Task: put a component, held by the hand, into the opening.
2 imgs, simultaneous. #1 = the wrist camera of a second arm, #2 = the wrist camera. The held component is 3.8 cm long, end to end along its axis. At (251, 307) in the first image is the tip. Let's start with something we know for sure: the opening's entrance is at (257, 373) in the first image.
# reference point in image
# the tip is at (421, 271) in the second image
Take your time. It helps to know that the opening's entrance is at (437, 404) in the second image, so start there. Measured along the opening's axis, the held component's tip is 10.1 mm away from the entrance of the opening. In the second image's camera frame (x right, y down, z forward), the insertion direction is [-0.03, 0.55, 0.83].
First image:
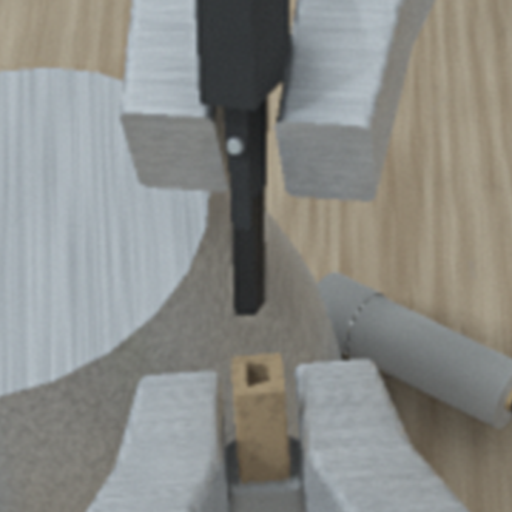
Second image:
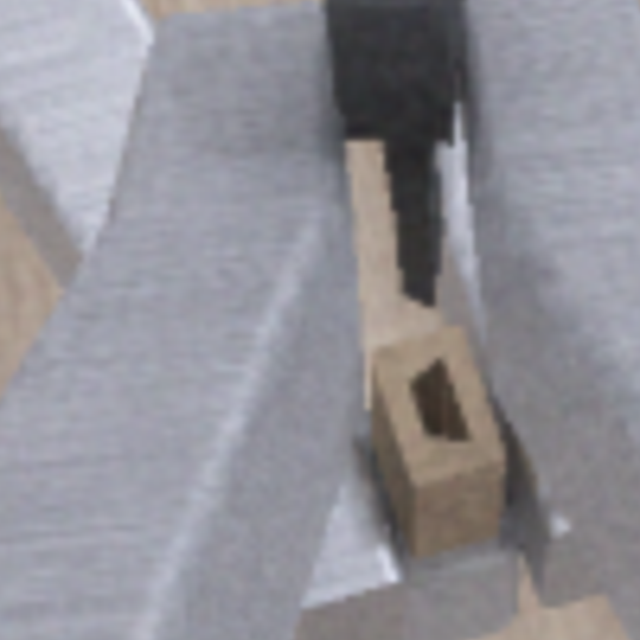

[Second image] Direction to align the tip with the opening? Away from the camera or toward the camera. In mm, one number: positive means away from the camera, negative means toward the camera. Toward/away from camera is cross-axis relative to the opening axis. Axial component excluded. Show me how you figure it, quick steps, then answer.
The second image: tip at (421, 271), opening at (437, 404)
The first image: tip at (251, 307), opening at (257, 373)
Let g be the gap along the axis, d the offset away from the second image's camera, and s the offset to the right in the second image
s ≈ -1.1 mm
In the second image it looks 7.4 mm out along the axis: 0.41 g + 0.91 d + 0.01 s = 7.4
In the first image it looks 7.1 mm out along the axis: 0.88 g - 0.45 d + 0.15 s = 7.1
Solving: g = 10.1 mm, d = 3.6 mm
Final answer: -3.6
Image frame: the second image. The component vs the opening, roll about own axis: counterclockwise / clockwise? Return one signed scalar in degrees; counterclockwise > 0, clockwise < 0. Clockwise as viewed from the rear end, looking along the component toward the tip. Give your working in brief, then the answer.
Across its tip, its midline runs from (403, 270) to (440, 271)
Matched to the opening, that would run from (403, 276) to (439, 265)
So it's rolled about 22° clockwise
Final answer: -22
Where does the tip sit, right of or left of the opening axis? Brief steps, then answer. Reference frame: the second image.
Tip at (421, 271), opening at (437, 404)
Gap along the axis ≈ 10.1 mm
Pushed straight in, it lands at (419, 347)
Its miss has a component of 19.1 px left
Scale that way ≈ 17.02 px/mm
Offset = 19.1 / 17.02 = 1.1 mm
Final answer: left
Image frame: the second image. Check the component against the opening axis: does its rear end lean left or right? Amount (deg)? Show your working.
Tip at (421, 271)
20 mm back along its center line: (408, 95)
If it were straight, that would be at (426, 99)
The difference has a component of 18.1 px left
At about 19.13 px/mm, that's 18.1 / 19.13 = 0.9 mm
Its rear end leans asin(0.9 / 20) = 3° that way, so its tip points right
Final answer: 3° left
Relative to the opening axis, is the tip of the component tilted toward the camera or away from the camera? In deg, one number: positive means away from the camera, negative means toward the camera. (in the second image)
-1
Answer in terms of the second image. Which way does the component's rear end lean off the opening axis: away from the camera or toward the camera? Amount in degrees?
1° away
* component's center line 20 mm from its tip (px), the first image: (247, 133)
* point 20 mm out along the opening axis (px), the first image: (245, 209)
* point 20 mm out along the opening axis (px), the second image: (442, 249)
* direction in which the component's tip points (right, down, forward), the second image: [0.01, 0.56, 0.83]
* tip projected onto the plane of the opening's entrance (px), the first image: (258, 390)
